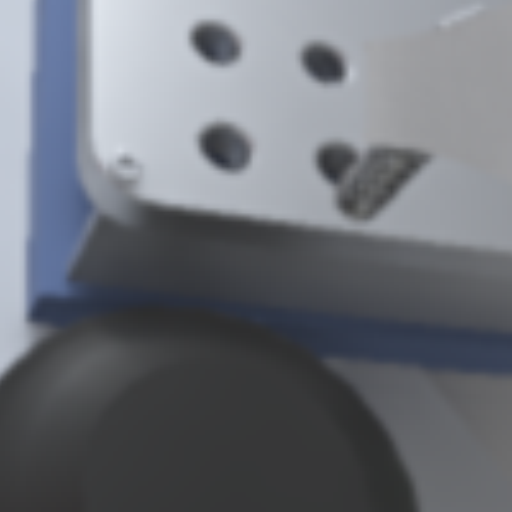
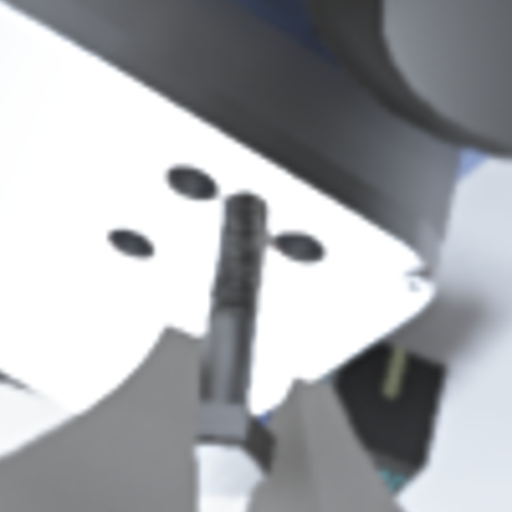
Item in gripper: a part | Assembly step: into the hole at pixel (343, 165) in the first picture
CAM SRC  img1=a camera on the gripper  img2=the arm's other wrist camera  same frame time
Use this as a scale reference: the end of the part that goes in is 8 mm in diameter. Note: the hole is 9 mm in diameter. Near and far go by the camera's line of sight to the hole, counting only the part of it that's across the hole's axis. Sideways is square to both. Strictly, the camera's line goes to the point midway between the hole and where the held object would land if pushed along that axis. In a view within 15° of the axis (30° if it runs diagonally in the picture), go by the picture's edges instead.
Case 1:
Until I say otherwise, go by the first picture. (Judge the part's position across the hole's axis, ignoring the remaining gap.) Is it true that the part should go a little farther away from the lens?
Yes

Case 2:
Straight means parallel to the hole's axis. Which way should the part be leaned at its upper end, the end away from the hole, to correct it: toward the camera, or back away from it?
Back away from it

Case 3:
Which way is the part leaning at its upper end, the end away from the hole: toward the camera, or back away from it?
Toward the camera

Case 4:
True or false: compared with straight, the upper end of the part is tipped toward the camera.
True
